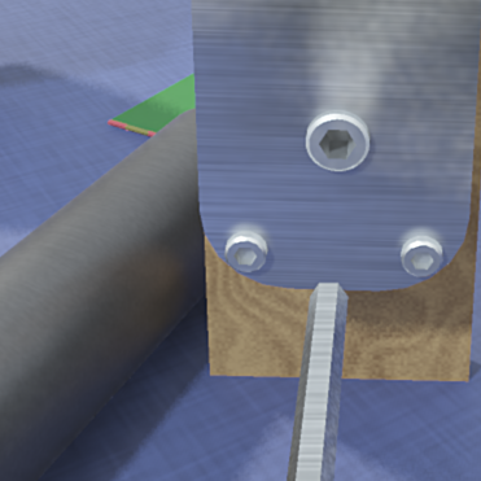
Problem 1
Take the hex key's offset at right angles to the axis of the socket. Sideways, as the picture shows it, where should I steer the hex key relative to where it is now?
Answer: Further left

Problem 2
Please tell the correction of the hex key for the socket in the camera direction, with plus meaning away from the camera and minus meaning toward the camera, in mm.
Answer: -7.6 mm

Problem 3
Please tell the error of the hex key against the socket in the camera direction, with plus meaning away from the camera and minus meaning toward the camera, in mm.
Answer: +7.6 mm
